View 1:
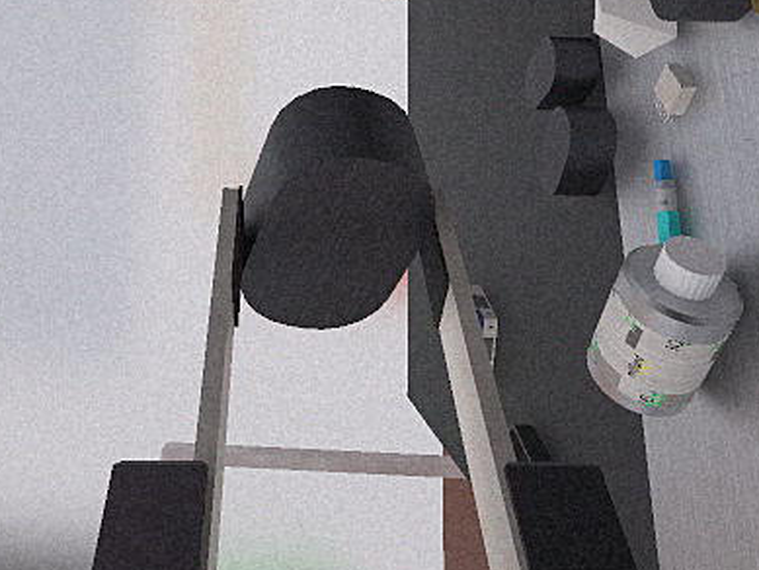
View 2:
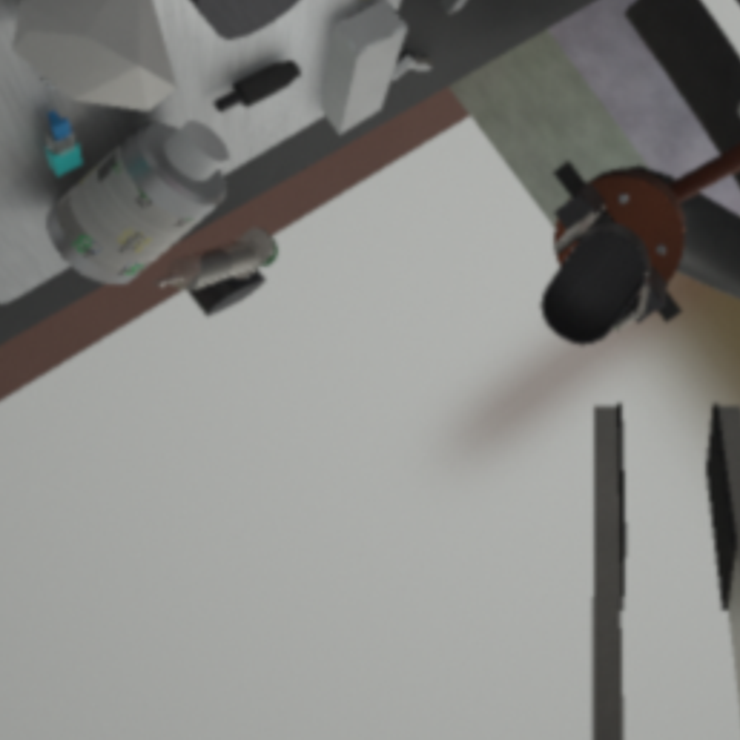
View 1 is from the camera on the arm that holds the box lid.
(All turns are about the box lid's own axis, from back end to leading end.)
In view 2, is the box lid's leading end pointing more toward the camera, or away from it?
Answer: toward
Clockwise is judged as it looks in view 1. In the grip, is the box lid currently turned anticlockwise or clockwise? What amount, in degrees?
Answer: clockwise, 17.3°
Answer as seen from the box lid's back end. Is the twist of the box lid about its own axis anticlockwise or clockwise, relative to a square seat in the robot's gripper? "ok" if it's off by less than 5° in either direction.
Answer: clockwise
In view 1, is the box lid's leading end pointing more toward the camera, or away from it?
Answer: away
